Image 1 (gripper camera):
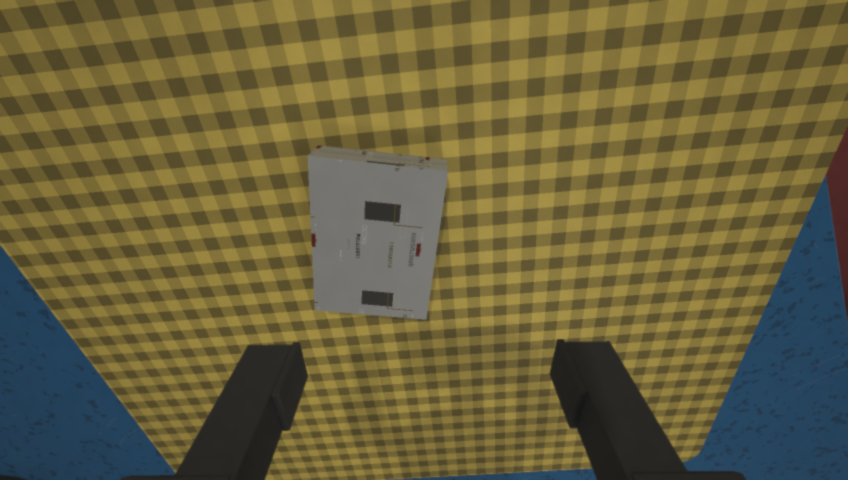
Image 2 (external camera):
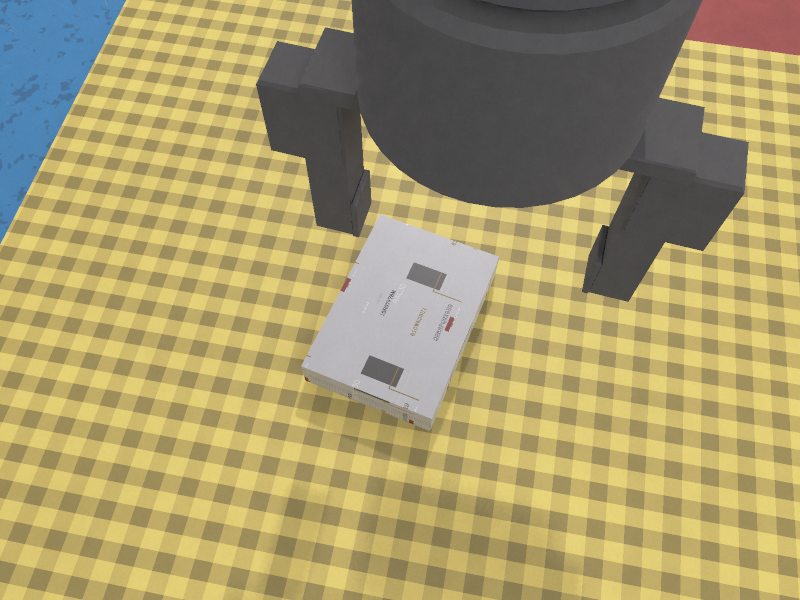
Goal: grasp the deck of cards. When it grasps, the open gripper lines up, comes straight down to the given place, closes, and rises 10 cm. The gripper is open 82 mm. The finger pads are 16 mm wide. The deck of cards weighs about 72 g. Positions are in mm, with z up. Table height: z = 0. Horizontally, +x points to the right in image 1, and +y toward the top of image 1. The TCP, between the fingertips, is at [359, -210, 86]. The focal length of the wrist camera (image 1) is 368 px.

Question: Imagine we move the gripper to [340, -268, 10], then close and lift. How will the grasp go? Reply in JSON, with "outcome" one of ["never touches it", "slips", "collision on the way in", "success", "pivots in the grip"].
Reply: {"outcome": "never touches it"}

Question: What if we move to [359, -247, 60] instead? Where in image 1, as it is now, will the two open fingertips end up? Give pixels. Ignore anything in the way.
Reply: [334, 373] and [520, 371]

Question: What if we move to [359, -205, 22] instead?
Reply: [341, 248] and [513, 246]

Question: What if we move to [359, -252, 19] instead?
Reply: [351, 319] and [501, 317]

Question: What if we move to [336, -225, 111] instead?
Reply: [208, 460] and [489, 458]

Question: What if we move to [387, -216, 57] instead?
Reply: [396, 313] and [598, 311]

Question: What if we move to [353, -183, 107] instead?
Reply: [237, 346] and [572, 342]

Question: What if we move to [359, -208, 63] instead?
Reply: [320, 307] and [535, 305]

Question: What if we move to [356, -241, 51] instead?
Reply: [330, 347] and [510, 345]
